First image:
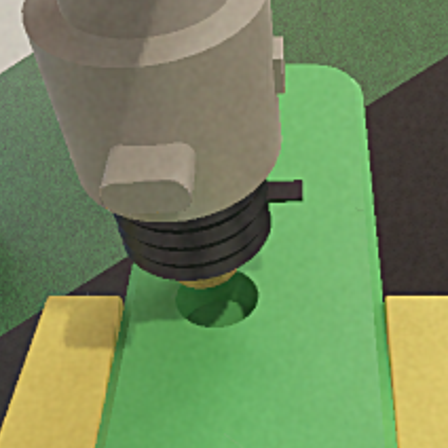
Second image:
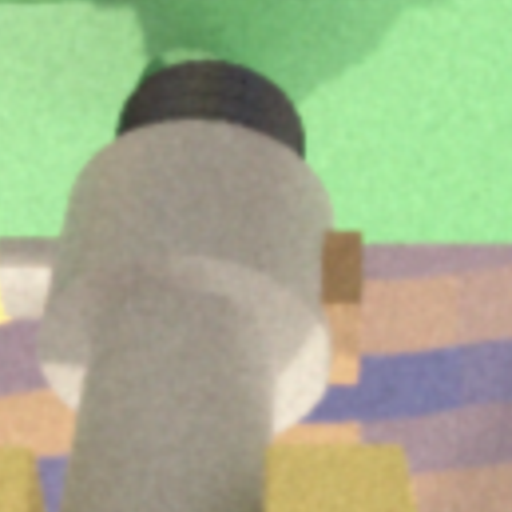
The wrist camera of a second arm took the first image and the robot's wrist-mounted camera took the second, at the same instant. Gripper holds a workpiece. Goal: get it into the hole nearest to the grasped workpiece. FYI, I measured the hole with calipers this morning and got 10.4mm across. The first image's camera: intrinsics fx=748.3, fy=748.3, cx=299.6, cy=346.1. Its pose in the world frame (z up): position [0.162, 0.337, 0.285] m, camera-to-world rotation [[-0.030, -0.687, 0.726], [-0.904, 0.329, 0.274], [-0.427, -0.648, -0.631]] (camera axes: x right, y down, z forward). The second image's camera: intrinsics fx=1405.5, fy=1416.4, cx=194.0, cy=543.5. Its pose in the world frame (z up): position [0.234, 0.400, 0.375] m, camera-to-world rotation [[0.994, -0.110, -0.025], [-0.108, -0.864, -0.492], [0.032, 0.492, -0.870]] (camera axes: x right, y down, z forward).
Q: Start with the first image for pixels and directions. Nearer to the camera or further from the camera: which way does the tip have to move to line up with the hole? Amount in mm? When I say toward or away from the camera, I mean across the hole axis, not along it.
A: 3.0 mm nearer

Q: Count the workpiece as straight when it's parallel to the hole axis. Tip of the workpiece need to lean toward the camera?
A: Yes

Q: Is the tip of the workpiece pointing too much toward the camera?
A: No

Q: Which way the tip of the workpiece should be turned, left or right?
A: It should be turned to the left.

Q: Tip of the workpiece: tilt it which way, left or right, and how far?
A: 3° to the left
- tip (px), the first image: (204, 262)
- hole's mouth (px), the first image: (217, 296)
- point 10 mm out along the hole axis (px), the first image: (209, 236)
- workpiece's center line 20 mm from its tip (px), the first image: (175, 127)
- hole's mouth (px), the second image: (188, 95)
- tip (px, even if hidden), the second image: (215, 103)
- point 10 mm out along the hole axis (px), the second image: (184, 163)
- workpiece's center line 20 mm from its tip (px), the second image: (198, 242)
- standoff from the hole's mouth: 3.3 mm
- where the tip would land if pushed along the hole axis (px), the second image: (216, 81)
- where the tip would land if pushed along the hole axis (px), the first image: (207, 281)

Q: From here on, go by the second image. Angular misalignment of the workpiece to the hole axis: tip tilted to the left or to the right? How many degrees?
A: 3 degrees right
